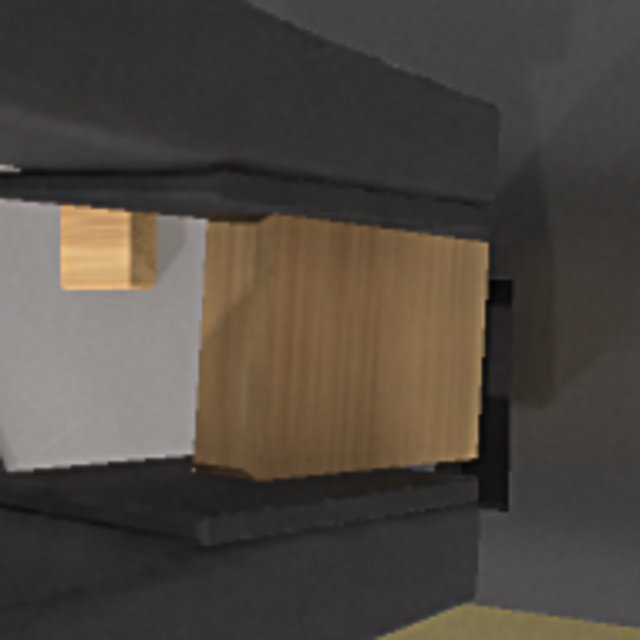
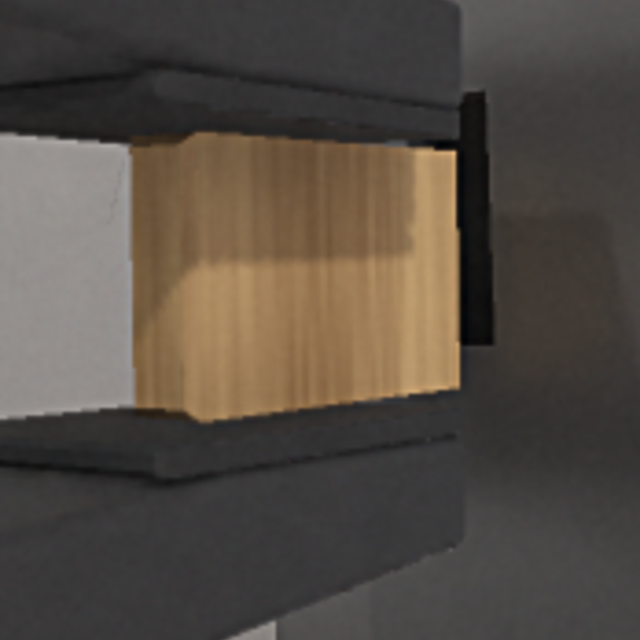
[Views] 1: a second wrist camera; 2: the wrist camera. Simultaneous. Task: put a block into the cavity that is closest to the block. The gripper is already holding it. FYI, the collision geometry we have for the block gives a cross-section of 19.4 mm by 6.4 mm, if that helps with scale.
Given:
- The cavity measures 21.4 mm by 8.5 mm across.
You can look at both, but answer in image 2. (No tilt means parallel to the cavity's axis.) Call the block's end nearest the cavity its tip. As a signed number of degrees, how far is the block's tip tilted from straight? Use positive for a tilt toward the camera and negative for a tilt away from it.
+1.8°

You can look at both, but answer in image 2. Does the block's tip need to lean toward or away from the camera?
It needs to lean away from the camera.

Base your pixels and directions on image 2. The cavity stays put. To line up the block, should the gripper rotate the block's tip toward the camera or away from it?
Rotate the tip 1.8° away from the camera.

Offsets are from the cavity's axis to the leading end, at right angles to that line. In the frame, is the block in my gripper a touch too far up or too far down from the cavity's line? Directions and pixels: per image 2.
down

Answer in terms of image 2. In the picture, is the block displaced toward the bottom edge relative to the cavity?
Yes

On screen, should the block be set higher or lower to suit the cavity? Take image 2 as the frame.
higher

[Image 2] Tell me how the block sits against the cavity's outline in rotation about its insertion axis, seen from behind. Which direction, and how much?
Clockwise, 2.1 degrees

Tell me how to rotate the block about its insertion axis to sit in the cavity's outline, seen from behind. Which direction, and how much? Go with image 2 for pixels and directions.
Counterclockwise, 2.1 degrees
